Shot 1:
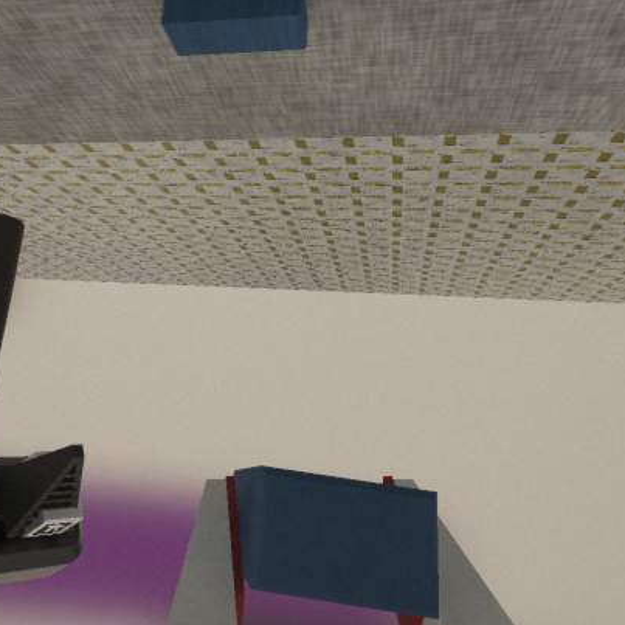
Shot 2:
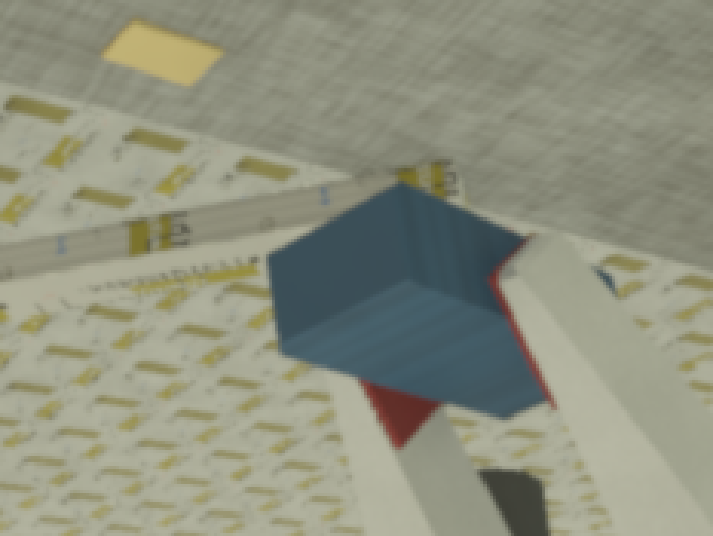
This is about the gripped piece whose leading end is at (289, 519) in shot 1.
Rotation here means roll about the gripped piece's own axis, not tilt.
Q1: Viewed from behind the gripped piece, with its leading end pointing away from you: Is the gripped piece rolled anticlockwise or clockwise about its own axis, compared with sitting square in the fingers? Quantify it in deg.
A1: 7.9 degrees clockwise
